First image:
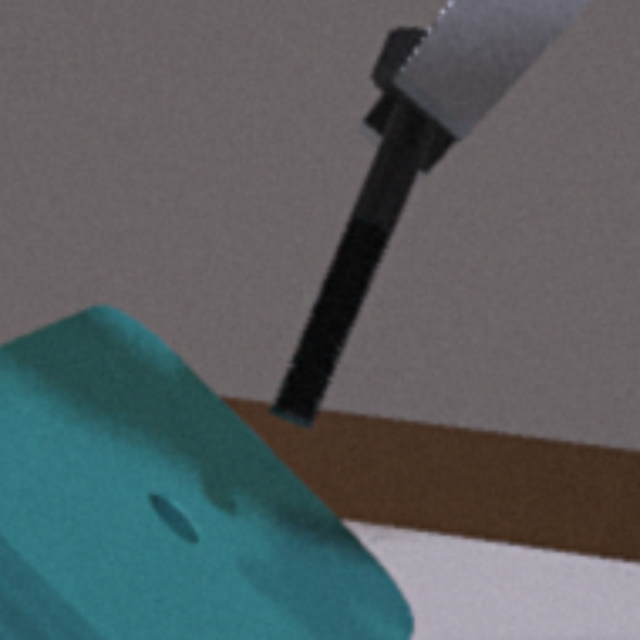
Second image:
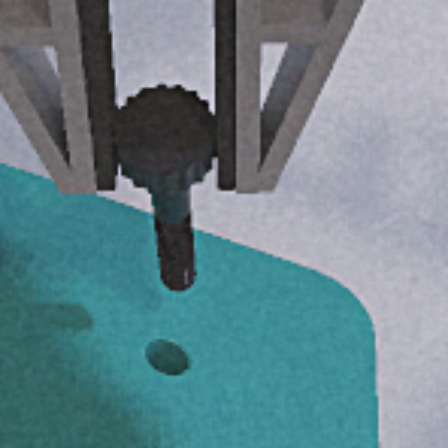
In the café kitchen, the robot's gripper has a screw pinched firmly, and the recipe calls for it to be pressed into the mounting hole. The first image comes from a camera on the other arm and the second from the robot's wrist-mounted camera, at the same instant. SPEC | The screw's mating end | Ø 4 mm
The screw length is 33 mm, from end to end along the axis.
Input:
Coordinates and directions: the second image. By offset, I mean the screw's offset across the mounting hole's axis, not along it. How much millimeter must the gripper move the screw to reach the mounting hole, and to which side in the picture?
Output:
3 mm to the right
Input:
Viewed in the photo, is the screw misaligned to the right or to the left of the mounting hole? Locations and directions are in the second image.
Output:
Left
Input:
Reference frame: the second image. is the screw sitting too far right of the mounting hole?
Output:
no
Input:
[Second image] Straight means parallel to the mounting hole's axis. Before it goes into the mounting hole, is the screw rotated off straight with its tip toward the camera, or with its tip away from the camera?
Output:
It's rotated with its tip away from the camera.
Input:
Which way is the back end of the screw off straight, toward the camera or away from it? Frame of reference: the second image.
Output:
Toward the camera, by 29°.
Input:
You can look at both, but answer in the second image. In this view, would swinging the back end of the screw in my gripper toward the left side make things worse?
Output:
Yes
